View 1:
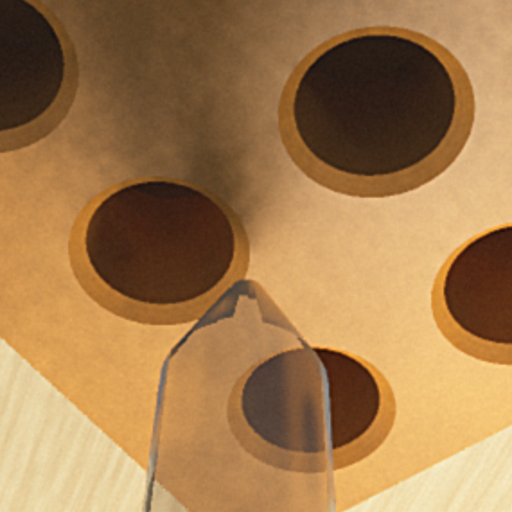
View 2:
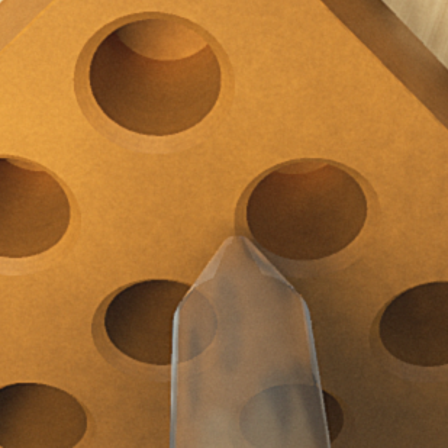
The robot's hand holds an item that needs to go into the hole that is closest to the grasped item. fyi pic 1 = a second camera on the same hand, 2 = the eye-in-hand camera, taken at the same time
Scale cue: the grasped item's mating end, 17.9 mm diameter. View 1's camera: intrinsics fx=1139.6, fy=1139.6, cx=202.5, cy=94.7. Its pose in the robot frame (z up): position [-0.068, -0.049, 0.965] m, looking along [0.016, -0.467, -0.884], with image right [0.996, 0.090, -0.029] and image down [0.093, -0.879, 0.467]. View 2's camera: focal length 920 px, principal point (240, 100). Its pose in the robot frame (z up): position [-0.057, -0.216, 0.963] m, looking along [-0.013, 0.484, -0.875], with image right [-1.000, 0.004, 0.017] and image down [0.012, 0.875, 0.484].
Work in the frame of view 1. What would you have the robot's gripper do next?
Move the item 11 mm left and 1 mm closer to the camera. Then push it straight in.
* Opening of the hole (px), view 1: (158, 253)
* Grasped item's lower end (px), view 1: (246, 294)
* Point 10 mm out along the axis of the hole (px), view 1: (153, 304)
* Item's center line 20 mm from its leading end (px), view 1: (242, 413)
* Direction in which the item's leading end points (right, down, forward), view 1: [0.06, -0.46, 0.89]
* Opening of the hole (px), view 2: (307, 220)
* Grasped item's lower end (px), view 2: (236, 247)
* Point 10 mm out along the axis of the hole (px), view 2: (313, 262)
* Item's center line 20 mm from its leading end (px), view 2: (243, 347)
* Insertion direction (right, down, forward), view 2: [-0.02, -0.48, 0.88]
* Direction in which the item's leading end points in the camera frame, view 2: [-0.04, -0.49, 0.87]
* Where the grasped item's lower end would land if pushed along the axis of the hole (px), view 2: (236, 220)
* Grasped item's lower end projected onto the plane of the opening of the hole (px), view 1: (246, 261)
